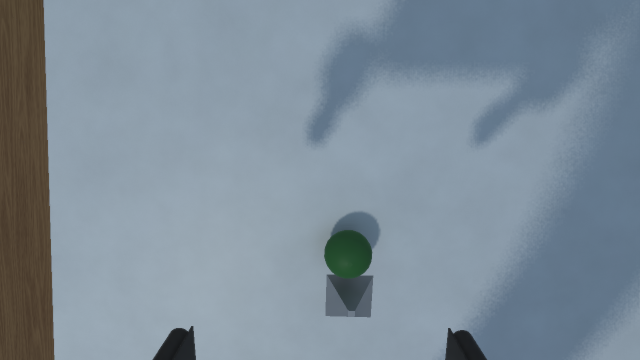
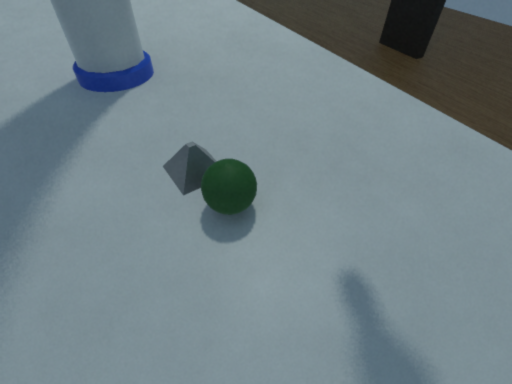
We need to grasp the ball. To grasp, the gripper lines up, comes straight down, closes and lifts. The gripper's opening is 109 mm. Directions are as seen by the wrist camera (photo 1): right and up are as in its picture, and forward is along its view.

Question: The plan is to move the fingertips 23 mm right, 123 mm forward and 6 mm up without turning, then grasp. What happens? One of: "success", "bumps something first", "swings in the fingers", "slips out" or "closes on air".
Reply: slips out

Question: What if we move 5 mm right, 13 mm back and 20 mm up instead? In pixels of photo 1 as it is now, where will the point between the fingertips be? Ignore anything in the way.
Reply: [334, 308]

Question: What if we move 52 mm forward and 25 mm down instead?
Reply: [320, 345]

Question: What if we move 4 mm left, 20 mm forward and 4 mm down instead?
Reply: [313, 332]

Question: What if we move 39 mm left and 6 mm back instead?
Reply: [227, 351]

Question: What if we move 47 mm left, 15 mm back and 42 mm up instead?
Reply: [200, 255]

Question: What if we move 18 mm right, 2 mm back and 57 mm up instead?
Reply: [362, 214]

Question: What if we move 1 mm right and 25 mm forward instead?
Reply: [322, 321]
